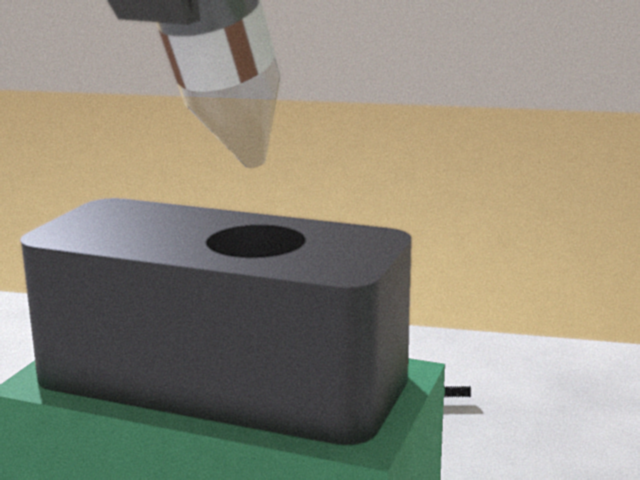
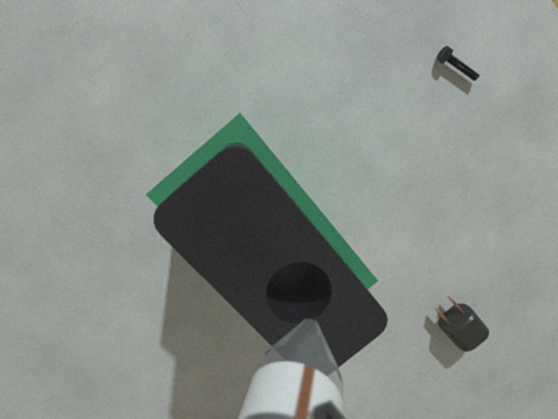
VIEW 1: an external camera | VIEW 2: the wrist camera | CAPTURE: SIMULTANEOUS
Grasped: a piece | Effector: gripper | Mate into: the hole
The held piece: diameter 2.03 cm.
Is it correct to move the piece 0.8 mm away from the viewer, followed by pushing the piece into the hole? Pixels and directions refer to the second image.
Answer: Not yet. That move goes the wrong way. Swing the piece's back end 21° to the right, pivoting on its tip. Move the piece 0.8 mm toward the viewer. Then slide it straight in.
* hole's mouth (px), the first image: [255, 240]
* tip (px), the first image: [255, 161]
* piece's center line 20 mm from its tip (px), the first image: [229, 79]
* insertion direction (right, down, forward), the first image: [0.01, 0.94, 0.33]
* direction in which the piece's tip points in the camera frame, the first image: [0.22, 0.78, 0.59]
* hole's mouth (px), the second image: [299, 293]
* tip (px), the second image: [309, 326]
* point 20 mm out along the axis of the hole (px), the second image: [311, 327]
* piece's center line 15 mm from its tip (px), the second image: [301, 368]
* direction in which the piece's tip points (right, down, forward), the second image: [0.22, -0.36, 0.91]
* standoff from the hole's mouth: 18.1 mm
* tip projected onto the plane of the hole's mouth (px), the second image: [298, 295]
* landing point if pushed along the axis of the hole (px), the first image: [257, 241]
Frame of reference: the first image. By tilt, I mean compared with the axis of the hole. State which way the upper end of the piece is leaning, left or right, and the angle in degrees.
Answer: Left, 13 degrees
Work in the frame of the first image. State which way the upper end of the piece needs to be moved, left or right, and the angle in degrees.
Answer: Right, 13 degrees
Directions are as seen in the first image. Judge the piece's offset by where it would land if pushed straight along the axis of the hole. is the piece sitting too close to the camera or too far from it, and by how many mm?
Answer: too close to the camera, 0.8 mm
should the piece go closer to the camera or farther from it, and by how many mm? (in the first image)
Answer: farther from the camera, 0.8 mm
